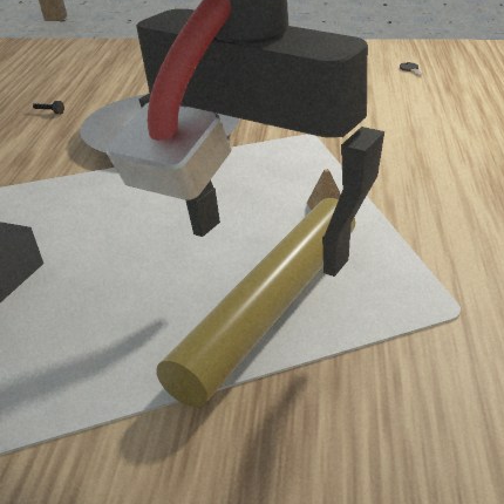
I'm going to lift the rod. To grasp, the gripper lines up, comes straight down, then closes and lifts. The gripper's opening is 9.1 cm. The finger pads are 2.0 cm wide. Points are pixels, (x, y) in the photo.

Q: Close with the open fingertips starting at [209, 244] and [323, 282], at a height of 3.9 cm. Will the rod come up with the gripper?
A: No
